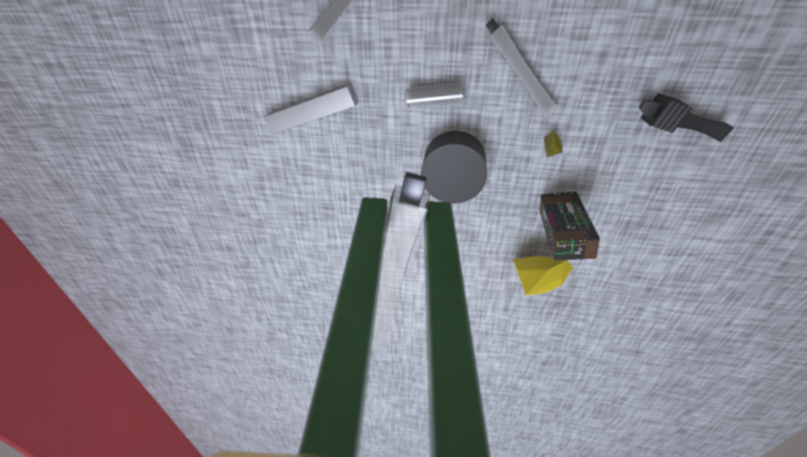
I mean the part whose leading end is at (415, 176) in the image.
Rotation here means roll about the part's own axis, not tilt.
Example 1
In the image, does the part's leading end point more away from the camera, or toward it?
Toward
